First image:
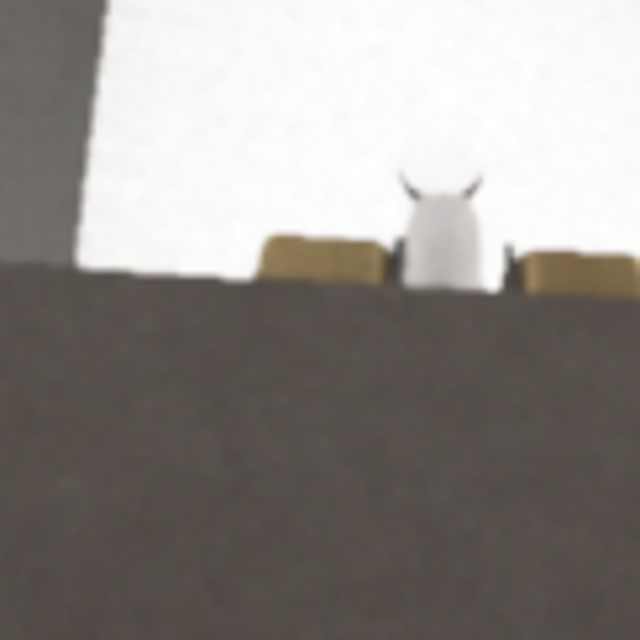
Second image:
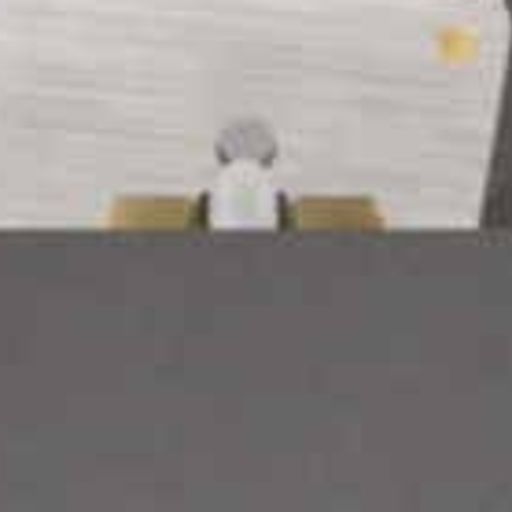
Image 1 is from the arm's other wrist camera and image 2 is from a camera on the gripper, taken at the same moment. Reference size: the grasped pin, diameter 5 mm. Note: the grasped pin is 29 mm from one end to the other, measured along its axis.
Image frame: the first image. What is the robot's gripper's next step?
It's lined up and straight, so guide it straight in.
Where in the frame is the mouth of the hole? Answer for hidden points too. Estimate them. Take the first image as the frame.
(441, 171)
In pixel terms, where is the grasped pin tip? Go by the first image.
(443, 227)
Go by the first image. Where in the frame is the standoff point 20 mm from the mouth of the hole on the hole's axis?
(440, 278)
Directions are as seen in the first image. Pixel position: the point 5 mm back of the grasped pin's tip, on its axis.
(443, 255)
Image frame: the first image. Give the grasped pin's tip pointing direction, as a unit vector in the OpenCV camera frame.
[-0.01, -0.34, 0.94]
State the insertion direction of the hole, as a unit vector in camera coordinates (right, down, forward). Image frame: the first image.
[0.00, -0.35, 0.94]
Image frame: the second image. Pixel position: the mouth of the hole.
(246, 147)
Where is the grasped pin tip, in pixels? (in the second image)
(244, 186)
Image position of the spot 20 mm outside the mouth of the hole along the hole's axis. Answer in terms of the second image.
(246, 222)
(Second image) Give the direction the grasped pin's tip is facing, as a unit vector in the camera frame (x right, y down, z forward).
[0.01, -0.35, 0.94]
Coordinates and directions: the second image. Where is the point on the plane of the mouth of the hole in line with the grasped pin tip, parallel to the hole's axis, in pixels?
(244, 147)
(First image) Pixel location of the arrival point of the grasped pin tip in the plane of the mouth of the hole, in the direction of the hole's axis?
(443, 171)
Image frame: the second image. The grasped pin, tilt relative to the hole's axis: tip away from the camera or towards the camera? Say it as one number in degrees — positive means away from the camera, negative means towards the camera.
0
